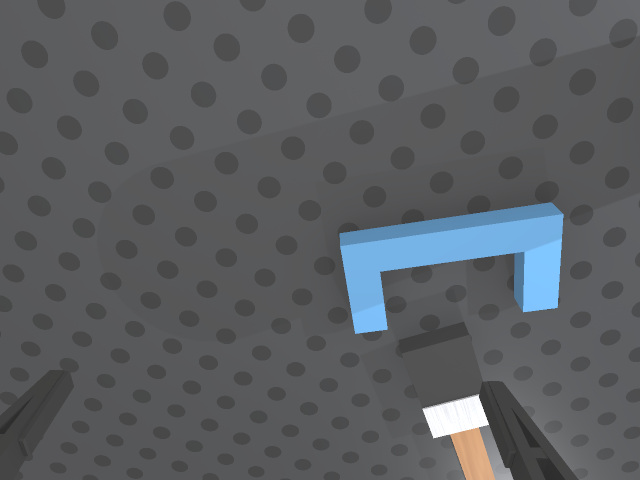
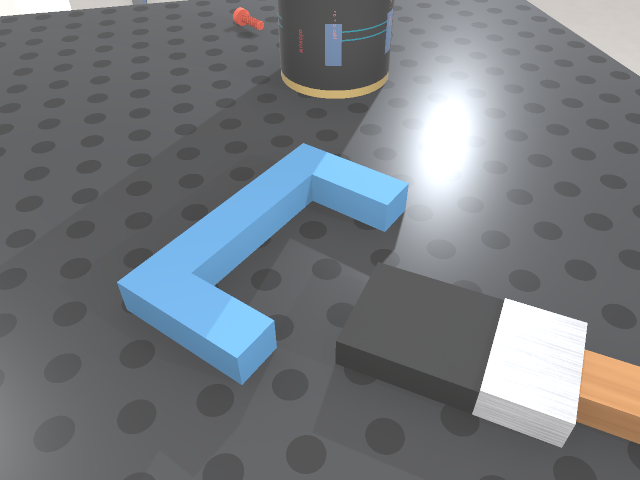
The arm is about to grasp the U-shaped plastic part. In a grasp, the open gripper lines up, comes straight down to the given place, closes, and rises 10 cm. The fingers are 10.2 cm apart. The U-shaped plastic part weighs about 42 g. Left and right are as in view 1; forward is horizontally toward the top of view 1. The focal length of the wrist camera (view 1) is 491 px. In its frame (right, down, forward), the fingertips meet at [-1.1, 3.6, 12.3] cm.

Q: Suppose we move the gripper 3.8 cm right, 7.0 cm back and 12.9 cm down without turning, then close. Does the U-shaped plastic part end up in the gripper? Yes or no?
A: Yes

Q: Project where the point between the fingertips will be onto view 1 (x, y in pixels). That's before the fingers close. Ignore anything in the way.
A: [372, 311]
